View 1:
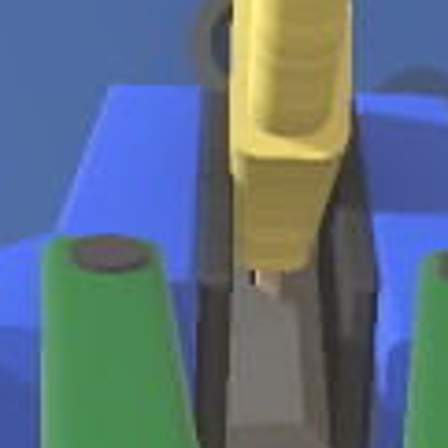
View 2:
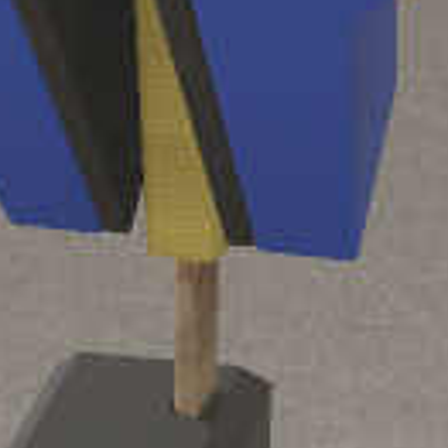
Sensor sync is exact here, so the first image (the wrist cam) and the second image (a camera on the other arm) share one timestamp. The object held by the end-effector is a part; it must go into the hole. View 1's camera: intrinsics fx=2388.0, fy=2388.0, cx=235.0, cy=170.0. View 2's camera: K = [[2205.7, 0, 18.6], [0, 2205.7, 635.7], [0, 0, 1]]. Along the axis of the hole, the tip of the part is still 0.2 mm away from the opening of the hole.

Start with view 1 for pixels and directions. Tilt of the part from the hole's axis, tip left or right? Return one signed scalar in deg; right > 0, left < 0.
0

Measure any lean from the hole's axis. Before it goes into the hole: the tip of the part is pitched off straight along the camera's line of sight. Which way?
Away from the lens

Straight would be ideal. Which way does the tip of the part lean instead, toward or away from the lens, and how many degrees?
Away from the lens, 2°

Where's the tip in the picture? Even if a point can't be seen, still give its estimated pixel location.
[268, 262]

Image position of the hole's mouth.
[262, 257]

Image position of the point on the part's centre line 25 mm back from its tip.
[279, 161]

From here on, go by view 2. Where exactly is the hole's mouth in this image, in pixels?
[189, 400]

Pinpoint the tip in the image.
[194, 400]

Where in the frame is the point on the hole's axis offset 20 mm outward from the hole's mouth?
[197, 127]

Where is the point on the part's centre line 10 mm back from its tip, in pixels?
[196, 270]

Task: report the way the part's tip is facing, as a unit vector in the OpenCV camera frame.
[0.03, 0.85, 0.53]

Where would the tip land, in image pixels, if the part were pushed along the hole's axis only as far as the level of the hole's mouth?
[193, 403]

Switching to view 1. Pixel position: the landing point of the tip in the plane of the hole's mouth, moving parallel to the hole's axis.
[267, 263]
